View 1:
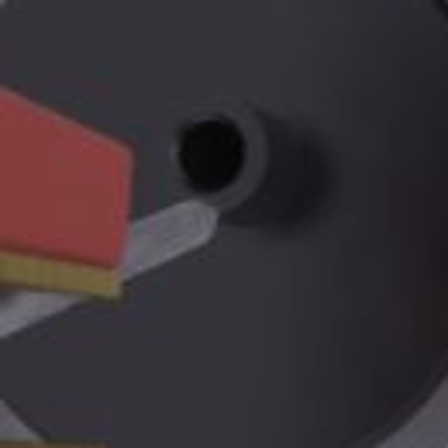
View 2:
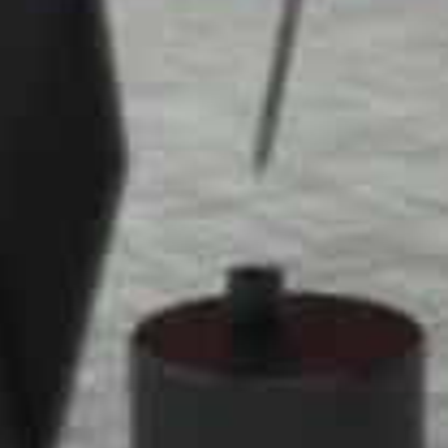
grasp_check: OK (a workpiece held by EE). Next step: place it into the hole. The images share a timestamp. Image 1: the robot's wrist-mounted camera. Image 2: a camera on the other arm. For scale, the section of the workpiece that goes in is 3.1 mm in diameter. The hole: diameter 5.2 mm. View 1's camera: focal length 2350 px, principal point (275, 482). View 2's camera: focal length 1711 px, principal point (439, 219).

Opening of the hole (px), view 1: (207, 153)
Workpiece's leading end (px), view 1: (215, 212)
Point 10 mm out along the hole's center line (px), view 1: (164, 136)
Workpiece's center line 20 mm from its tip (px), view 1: (109, 259)
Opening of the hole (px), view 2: (254, 272)
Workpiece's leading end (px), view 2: (258, 178)
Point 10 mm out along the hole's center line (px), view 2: (253, 212)
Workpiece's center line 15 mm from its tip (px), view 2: (275, 89)
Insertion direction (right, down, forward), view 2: [-0.02, 0.97, 0.24]
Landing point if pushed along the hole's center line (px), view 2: (258, 259)
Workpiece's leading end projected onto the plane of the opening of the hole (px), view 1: (272, 229)

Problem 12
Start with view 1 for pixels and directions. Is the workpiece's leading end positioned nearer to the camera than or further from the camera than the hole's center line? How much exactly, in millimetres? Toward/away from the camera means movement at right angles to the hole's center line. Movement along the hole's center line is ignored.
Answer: Nearer, 6.8 mm

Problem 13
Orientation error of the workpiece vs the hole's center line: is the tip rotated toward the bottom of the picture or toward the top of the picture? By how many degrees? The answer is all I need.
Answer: Up, 13°

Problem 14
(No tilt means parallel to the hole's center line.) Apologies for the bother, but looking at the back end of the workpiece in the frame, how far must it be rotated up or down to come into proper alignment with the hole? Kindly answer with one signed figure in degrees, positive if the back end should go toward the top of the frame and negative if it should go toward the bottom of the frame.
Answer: +13°

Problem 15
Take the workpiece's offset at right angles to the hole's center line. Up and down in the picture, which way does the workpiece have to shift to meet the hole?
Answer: Up

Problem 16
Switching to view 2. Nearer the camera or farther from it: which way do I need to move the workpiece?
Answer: Nearer the camera.

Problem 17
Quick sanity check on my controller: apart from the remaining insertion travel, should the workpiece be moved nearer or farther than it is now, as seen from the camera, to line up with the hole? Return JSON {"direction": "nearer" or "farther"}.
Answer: {"direction": "nearer"}

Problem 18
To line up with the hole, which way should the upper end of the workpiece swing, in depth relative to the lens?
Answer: Toward the lens

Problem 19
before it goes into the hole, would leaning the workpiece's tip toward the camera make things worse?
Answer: yes
